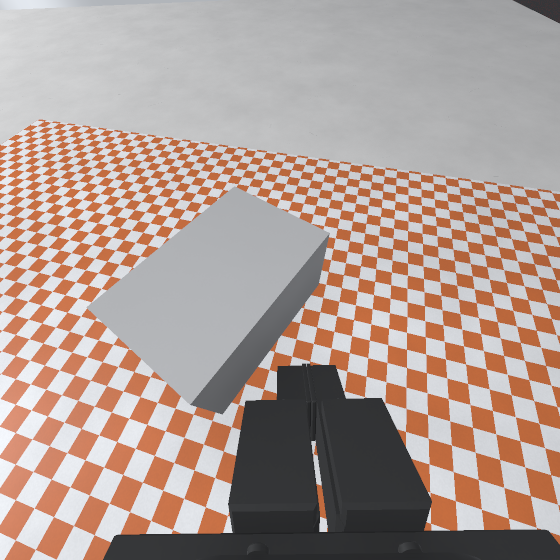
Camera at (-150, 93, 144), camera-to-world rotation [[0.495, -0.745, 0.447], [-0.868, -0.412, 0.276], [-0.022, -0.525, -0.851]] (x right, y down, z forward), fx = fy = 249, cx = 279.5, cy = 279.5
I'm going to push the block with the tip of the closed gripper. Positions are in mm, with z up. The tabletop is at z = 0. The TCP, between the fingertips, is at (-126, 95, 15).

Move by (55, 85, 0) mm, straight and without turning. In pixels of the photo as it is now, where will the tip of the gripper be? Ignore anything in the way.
(229, 240)

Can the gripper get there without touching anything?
No

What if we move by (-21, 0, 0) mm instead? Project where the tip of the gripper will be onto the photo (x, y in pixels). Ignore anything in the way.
(285, 423)
